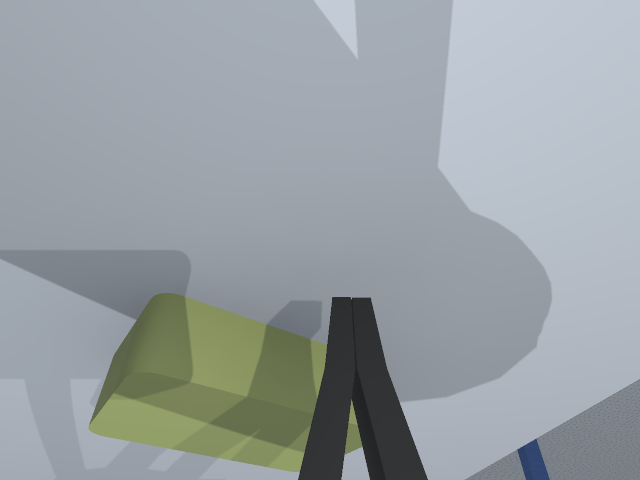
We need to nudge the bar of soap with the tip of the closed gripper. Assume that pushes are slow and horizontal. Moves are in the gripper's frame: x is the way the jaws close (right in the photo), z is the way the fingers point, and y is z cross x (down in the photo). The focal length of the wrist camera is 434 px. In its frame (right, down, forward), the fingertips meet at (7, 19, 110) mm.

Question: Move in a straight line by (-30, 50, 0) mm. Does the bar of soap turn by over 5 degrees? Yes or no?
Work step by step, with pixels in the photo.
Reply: The push goes from (349, 314) to (249, 396).
In the photo, it goes mostly left.
The center of mass is at (242, 396).
The push's line passes through the center of mass.
Pushing left, through the center of mass, slides it with almost no turn.
Answer: No
